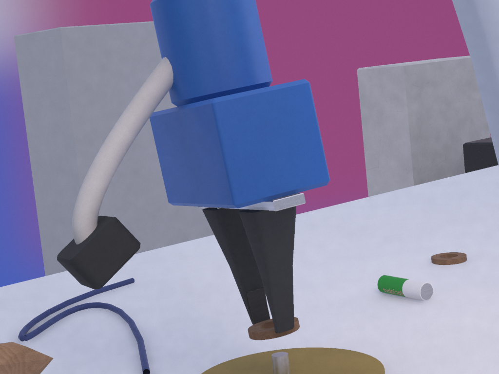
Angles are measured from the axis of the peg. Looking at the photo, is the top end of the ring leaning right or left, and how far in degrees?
Left, 6.2°

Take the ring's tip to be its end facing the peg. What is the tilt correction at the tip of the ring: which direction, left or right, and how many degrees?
Left, 6.2°

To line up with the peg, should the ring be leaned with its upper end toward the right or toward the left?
Its upper end should be leaned toward the right.

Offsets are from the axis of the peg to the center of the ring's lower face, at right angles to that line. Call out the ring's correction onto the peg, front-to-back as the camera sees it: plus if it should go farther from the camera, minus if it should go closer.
-4.3 mm

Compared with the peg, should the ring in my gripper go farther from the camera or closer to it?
It should go closer to the camera.

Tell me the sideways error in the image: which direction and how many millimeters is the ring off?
Left, 1.7 mm

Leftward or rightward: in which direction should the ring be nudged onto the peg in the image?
Rightward

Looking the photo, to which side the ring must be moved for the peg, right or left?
Right

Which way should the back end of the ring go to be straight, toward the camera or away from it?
Toward the camera, by 1.9°.
